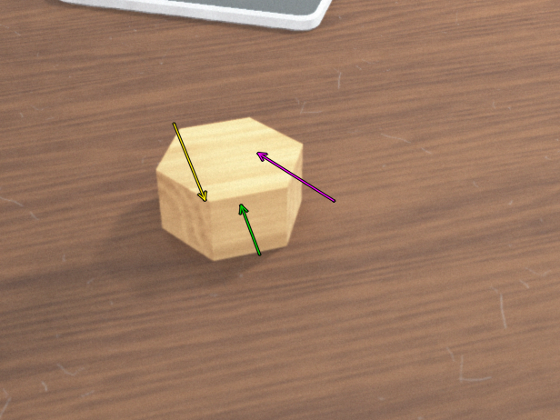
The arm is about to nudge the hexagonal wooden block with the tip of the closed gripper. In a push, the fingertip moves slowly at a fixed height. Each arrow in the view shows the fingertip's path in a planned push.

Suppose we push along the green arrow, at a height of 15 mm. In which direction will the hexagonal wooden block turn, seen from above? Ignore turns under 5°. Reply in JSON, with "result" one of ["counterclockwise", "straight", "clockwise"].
{"result": "straight"}
